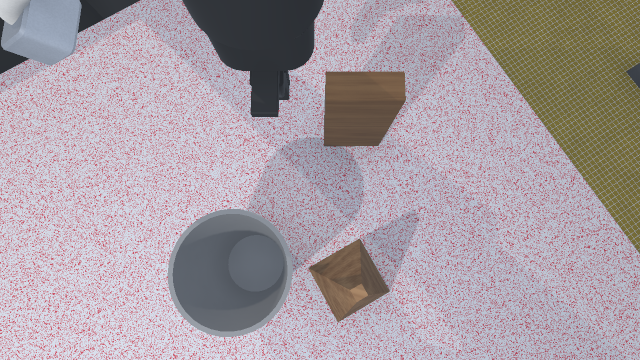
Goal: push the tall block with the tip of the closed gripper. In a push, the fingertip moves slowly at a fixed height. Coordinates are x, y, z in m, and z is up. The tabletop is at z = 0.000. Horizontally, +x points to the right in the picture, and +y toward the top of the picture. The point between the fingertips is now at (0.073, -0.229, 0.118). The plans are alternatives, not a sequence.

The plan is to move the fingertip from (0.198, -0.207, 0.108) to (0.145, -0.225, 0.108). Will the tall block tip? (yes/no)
yes

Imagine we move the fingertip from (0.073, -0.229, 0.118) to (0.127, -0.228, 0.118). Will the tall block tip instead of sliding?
Yes

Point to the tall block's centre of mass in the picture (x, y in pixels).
(356, 115)

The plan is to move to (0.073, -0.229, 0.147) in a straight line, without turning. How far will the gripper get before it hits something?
All the way

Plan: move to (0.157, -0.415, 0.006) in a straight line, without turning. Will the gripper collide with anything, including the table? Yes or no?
Yes

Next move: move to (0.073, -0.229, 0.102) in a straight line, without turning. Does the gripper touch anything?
No
